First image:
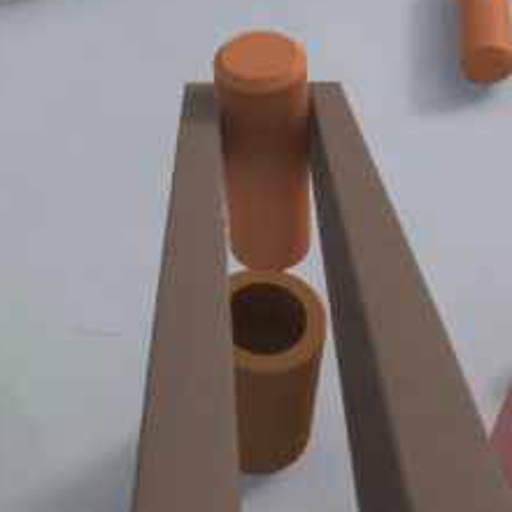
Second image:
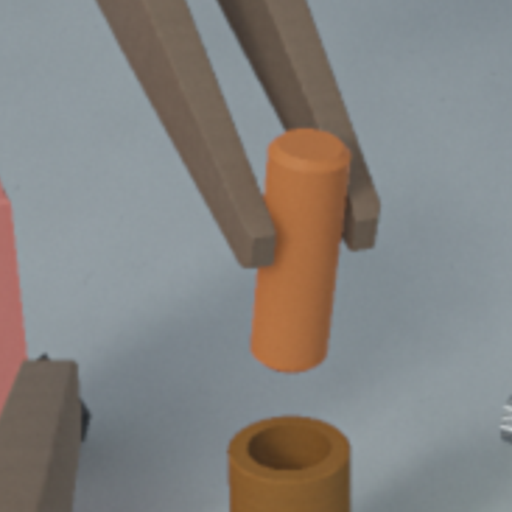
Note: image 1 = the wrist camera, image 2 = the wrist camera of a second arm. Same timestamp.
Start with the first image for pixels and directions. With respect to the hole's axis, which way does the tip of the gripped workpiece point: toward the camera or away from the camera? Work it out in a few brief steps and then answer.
If it were straight, the gripped workpiece would be seen about 36° from end-on
It's seen about 41° from end-on
Its top leans 41 - 36 = 5° away from the camera, so its tip points toward the camera
Answer: toward
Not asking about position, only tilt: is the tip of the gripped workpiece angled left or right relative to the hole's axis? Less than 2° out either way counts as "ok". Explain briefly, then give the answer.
Tip at [270, 246]
30 mm back along its center line: [261, 98]
If it were straight, that would be at [280, 113]
The difference has a component of 20.1 px left
At about 7.48 px/mm, that's 20.1 / 7.48 = 2.7 mm
Its top leans asin(2.7 / 30) = 5° that way, so its tip points right
Answer: right
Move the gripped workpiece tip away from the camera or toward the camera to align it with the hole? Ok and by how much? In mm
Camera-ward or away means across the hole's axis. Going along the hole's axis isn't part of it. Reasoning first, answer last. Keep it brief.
The first image: tip at [270, 246], hole at [264, 318]
The second image: tip at [288, 355], hole at [289, 447]
Let g be the gap along the axis, d the offset away from the first image's camera, and s the offset to the right in the first image
s ≈ 0.0 mm
In the first image it looks 10.7 mm out along the axis: 0.54 g + 0.84 d = 10.7
In the second image it looks 14.5 mm out along the axis: 0.84 g - 0.53 d - 0.1 s = 14.5
Solving: g = 18.0 mm, d = 1.2 mm
Answer: toward, 1.2 mm
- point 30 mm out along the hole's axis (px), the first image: [273, 204]
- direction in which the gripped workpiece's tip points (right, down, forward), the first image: [0.08, 0.74, 0.67]
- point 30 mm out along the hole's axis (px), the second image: [285, 286]
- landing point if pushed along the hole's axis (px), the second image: [290, 450]
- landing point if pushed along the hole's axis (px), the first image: [264, 312]
